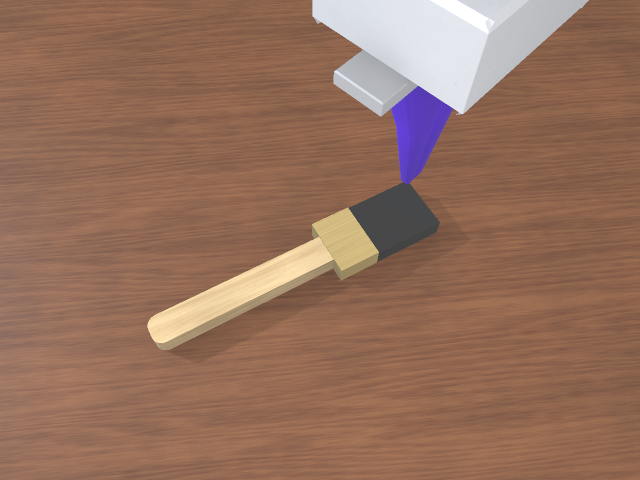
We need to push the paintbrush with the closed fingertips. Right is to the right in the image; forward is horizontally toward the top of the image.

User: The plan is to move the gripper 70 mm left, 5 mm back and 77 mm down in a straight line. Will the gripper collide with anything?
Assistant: No.
